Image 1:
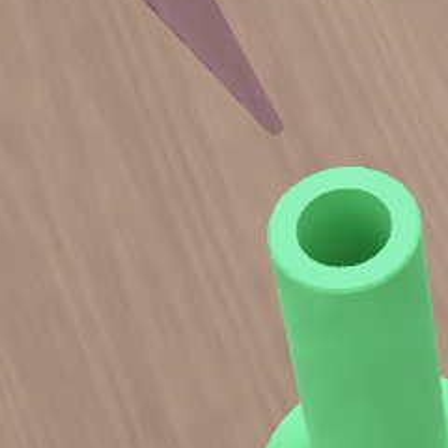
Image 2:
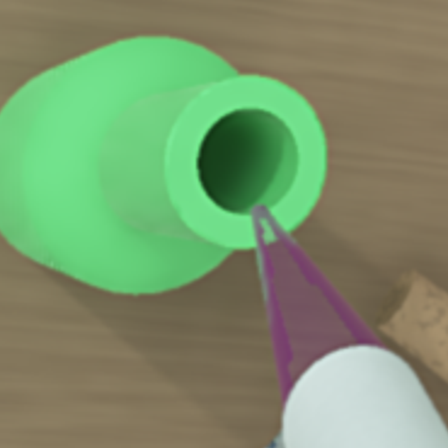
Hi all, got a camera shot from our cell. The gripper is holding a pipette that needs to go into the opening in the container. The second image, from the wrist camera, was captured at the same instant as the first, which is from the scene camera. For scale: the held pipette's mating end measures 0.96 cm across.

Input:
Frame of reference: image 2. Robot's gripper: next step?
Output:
Tilt the pipette's rear end 4° to the right and 15° toward the top of the picture, pivoting on its tip. Move the pipette 3.3 mm to the right and 5.2 mm toward the top of the picture. Then guide it straight in.
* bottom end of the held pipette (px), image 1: (275, 128)
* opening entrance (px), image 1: (344, 227)
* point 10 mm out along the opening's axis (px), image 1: (336, 179)
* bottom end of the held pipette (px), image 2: (259, 213)
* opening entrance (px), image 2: (248, 160)
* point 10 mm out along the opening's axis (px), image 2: (269, 160)
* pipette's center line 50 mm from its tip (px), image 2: (355, 421)
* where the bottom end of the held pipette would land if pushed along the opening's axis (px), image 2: (217, 209)
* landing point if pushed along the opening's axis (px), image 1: (294, 226)
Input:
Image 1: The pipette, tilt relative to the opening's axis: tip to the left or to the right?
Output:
right
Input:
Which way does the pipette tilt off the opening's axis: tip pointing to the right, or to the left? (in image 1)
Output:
right
